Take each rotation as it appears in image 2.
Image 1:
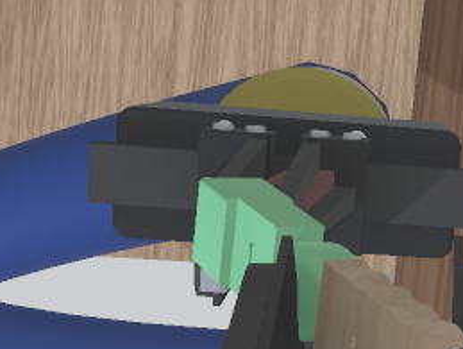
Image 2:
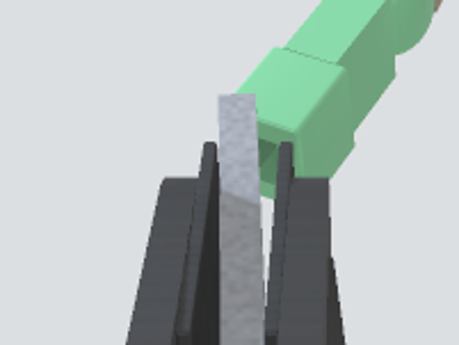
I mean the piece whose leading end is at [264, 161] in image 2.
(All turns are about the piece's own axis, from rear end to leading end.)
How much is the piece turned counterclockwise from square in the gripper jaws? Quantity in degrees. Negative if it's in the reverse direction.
9.9
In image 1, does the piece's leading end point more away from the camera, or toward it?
Away
